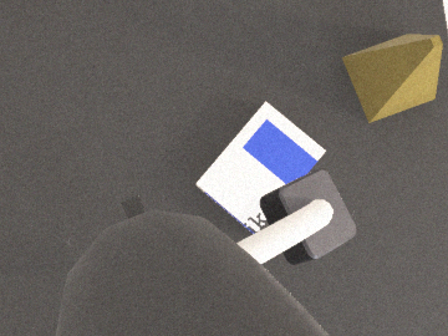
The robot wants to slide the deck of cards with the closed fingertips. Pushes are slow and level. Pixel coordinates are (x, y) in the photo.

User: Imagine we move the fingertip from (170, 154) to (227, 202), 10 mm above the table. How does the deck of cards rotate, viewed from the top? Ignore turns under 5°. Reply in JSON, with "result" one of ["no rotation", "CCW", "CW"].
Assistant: {"result": "CCW"}
